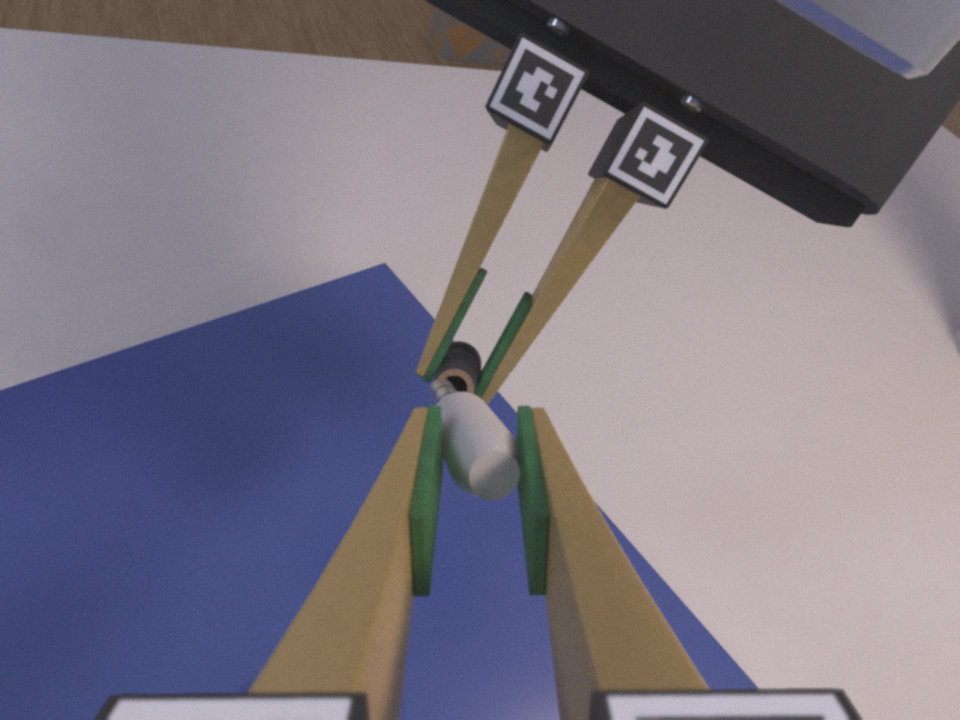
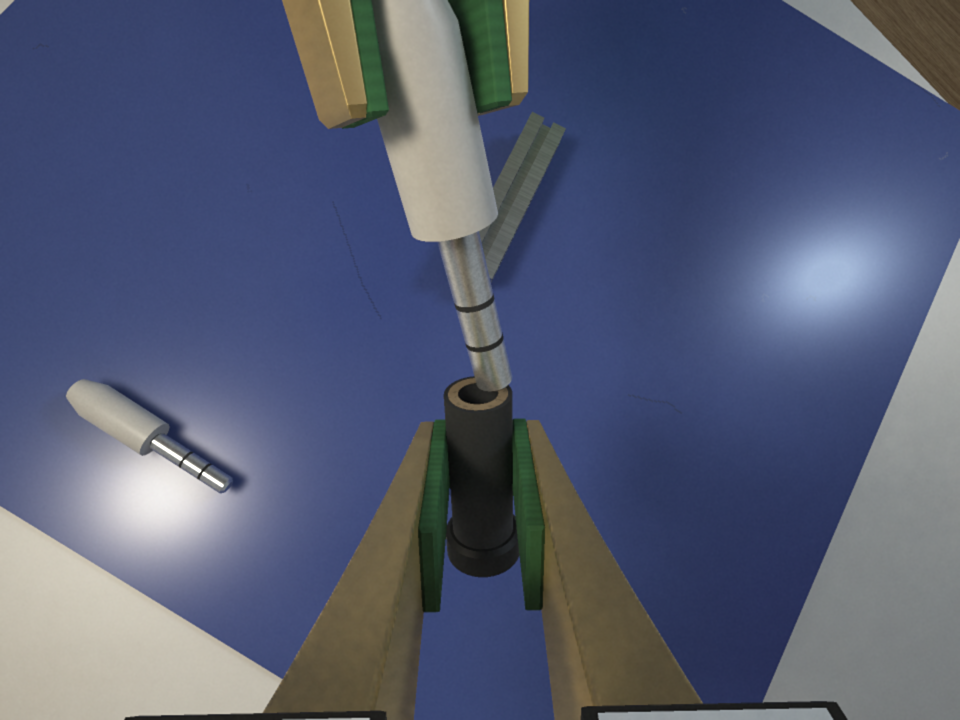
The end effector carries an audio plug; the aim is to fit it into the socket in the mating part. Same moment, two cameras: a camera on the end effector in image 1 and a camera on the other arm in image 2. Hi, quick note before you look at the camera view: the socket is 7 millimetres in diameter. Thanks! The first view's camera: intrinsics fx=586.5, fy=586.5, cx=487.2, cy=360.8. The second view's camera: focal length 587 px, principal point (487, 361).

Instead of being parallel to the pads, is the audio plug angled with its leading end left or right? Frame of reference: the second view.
right
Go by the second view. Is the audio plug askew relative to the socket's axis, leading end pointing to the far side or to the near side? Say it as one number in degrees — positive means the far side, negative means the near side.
5
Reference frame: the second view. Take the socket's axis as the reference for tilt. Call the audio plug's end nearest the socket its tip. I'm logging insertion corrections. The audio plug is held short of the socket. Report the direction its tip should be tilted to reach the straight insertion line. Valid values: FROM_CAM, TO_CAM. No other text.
TO_CAM
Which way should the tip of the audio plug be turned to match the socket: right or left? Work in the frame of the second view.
Left
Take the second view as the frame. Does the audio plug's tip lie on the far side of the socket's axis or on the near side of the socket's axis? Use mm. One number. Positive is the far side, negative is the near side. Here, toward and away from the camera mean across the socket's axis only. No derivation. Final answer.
1.9
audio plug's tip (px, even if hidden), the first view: (440, 389)
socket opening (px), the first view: (454, 388)
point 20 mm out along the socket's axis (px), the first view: (451, 406)
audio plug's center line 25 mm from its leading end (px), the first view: (456, 415)
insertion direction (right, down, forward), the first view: [-0.02, -0.17, 0.99]
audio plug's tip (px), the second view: (495, 384)
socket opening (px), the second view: (478, 393)
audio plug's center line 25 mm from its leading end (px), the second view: (462, 253)
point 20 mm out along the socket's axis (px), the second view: (473, 284)
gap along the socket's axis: 0.6 mm
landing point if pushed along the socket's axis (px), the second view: (495, 387)
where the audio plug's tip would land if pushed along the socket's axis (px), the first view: (440, 389)
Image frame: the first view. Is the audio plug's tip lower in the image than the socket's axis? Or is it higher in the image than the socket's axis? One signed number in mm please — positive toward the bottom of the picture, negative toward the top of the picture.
0.3
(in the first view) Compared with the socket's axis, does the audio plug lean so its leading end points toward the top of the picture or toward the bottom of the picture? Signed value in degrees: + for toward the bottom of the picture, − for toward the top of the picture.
-1
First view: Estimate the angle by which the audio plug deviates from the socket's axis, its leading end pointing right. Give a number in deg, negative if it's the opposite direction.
-12
